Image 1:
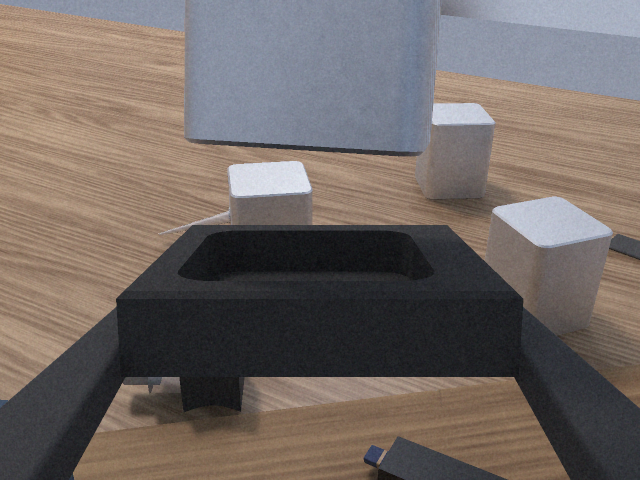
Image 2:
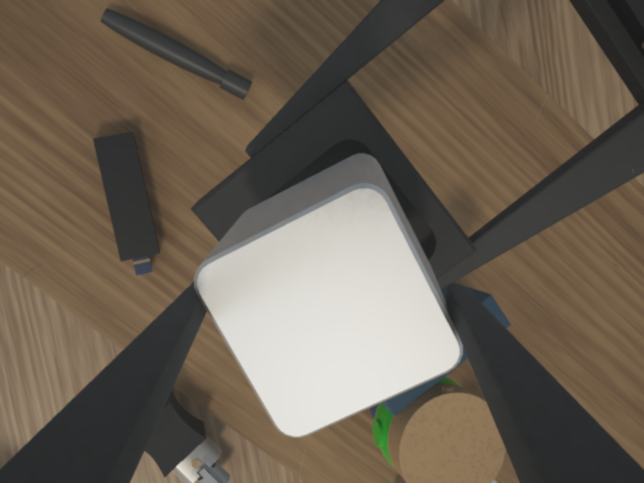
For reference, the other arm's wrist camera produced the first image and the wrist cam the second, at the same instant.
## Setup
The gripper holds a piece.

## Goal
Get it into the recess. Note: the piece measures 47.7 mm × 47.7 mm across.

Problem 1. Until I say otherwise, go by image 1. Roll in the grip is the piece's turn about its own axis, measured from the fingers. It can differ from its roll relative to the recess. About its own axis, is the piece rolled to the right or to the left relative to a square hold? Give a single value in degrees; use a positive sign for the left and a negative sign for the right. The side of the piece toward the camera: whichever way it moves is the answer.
-28
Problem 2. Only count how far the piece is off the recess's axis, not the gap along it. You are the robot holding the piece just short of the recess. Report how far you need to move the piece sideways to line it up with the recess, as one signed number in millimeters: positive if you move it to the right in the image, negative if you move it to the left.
-2.5 mm
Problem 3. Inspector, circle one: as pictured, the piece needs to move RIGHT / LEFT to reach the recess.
Left
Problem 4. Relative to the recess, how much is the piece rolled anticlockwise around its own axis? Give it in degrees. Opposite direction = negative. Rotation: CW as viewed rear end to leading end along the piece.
-11
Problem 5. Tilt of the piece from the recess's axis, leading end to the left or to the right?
Left
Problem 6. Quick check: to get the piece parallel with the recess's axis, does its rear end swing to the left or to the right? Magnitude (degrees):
Left, 3 degrees
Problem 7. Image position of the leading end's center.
[318, 143]
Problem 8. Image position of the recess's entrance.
[307, 251]
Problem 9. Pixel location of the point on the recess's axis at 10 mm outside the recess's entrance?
[307, 208]
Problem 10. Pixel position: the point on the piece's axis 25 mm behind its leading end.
[324, 25]
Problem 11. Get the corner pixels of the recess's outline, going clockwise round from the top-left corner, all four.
[212, 230], [406, 230], [441, 281], [169, 281]
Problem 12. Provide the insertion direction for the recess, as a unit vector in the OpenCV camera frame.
[0.00, 0.98, 0.20]
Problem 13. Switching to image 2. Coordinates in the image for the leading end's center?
[336, 250]
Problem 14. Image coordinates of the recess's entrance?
[340, 235]
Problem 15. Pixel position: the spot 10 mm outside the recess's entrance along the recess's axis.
[340, 243]
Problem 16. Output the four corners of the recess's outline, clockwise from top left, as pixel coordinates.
[234, 223], [353, 129], [445, 247], [328, 333]
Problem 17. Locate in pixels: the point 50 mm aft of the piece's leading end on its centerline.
[330, 301]
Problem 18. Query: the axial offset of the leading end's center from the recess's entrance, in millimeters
24.4 mm
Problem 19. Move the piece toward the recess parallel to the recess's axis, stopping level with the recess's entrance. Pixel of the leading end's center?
[336, 230]
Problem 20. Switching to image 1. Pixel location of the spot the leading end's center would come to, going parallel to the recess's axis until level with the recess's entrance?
[318, 251]
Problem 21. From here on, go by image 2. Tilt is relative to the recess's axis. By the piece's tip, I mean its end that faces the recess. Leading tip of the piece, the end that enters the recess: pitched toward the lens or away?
Away
